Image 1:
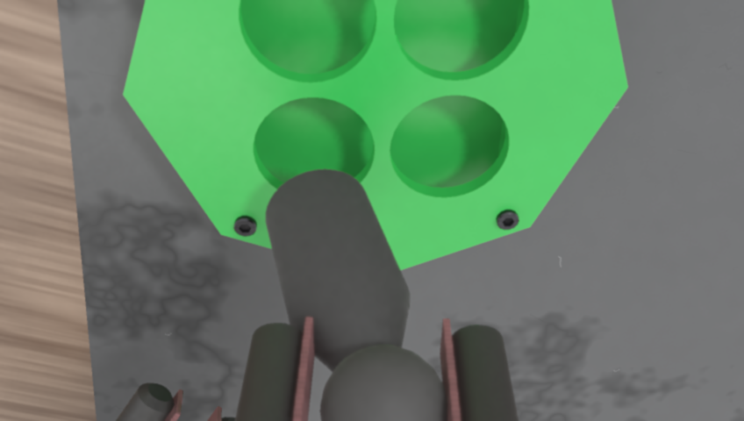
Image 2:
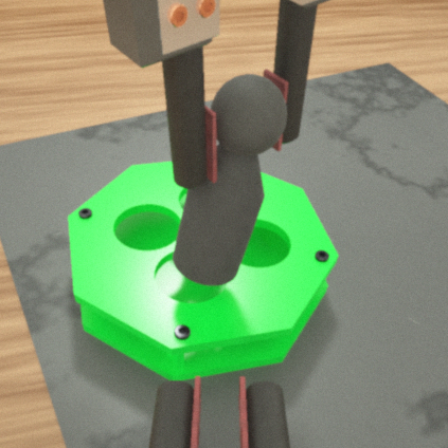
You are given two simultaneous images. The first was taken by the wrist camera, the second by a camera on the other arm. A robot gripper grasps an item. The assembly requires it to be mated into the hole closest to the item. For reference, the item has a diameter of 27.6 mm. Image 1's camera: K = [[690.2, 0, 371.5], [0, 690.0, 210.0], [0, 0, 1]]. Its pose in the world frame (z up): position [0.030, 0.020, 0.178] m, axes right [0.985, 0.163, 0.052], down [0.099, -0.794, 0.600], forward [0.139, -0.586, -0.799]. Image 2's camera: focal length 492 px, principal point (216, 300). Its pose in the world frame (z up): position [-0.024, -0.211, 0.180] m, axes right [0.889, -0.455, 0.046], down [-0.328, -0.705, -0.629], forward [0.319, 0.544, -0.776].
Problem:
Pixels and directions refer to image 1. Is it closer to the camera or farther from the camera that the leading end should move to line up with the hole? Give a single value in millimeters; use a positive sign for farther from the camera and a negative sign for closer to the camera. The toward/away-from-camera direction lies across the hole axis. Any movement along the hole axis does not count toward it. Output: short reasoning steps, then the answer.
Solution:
Image 1: leading end at (317, 211), hole at (314, 151)
Image 2: leading end at (205, 263), hole at (191, 274)
Let g be the gap along the axis, d the offset away from image 1's camera, and s the offset to the right in image 1
s ≈ 1.1 mm
In image 1 it looks 15.7 mm out along the axis: 0.53 g + 0.85 d = 15.7
In image 2 it looks 4.6 mm out along the axis: 0.67 g - 0.64 d + 0.39 s = 4.6
Solving: g = 15.0 mm, d = 9.1 mm
Answer: -9.1
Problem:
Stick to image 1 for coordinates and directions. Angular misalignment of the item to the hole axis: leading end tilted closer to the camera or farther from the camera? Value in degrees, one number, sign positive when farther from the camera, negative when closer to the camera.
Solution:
-1
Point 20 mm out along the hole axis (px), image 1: (313, 194)
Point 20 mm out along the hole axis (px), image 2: (191, 241)
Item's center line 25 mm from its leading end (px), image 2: (219, 213)
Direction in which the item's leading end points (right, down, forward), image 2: [-0.23, 0.69, 0.68]
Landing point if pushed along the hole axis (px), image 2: (204, 286)
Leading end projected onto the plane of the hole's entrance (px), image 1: (317, 179)
